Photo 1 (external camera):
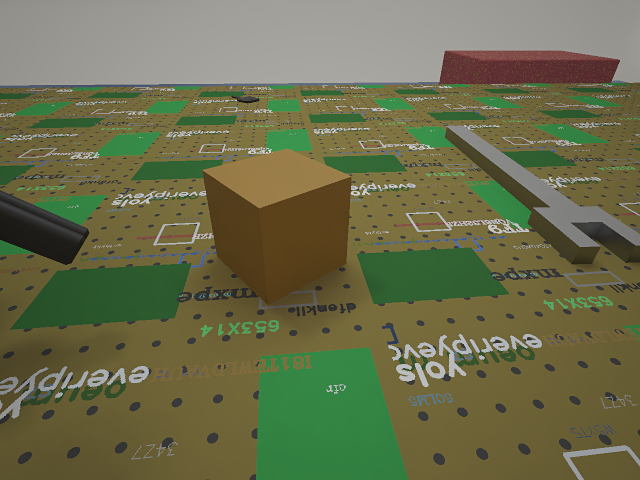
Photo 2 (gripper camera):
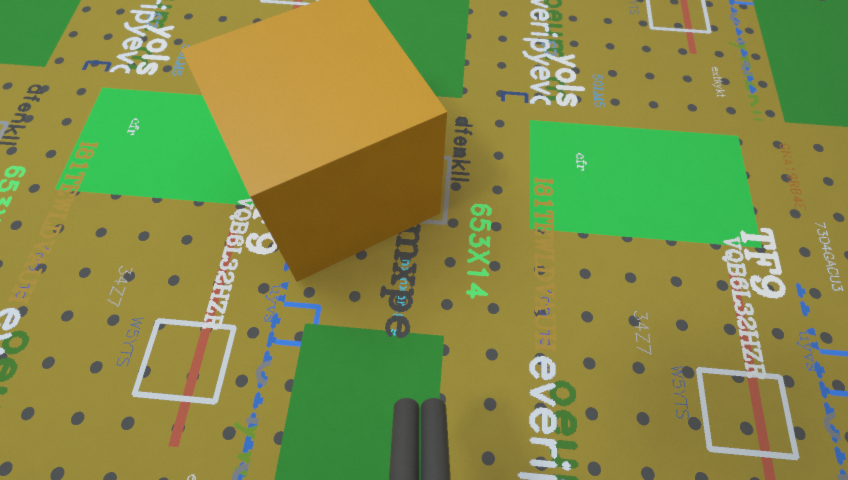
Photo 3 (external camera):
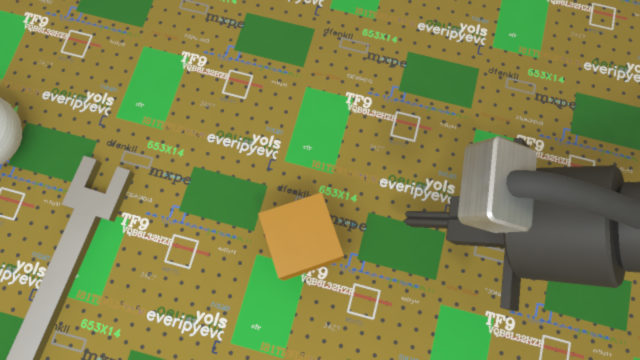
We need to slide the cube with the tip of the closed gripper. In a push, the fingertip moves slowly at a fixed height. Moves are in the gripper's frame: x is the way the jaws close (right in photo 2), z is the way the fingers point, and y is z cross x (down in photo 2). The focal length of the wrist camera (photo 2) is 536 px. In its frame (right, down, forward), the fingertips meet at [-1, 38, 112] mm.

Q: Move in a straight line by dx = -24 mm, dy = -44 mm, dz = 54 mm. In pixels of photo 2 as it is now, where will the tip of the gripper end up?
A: [330, 148]

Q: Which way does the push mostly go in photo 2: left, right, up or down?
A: up

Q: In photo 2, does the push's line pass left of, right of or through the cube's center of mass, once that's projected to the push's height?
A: Through it

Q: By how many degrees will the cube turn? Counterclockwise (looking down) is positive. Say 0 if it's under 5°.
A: 0
